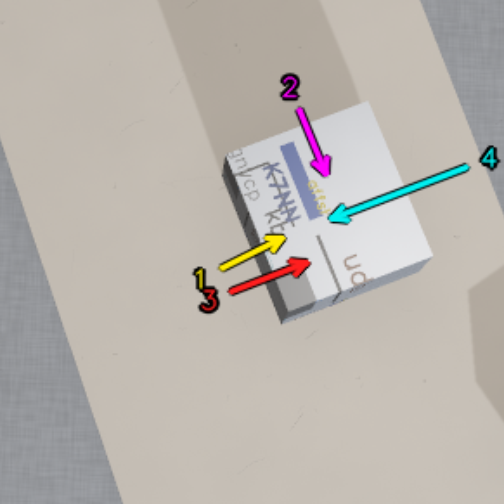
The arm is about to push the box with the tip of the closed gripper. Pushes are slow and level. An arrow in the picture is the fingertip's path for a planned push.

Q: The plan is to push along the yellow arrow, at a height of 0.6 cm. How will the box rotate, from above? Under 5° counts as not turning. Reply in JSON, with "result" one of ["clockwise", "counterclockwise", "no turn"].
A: {"result": "no turn"}
